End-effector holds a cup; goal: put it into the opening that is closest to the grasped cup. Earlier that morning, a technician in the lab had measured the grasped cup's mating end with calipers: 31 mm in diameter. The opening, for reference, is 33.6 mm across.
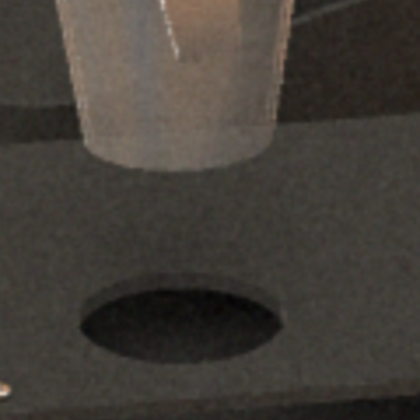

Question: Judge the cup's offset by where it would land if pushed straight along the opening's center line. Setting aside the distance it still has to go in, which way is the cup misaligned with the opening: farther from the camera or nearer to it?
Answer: Farther
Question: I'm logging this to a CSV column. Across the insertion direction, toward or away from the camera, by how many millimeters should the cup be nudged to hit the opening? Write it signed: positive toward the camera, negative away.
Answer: 25
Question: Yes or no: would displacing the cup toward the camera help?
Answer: Yes
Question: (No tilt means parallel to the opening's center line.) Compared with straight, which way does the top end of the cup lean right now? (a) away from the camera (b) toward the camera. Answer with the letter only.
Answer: a
